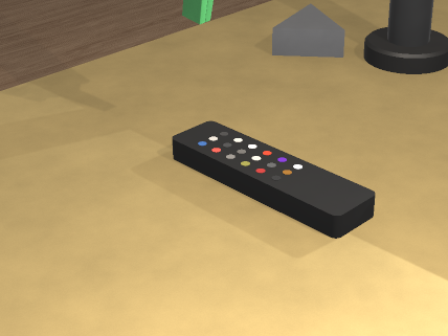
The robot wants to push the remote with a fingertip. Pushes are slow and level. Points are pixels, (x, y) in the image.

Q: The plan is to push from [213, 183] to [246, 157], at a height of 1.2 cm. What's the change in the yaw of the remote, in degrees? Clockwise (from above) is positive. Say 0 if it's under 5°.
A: 21
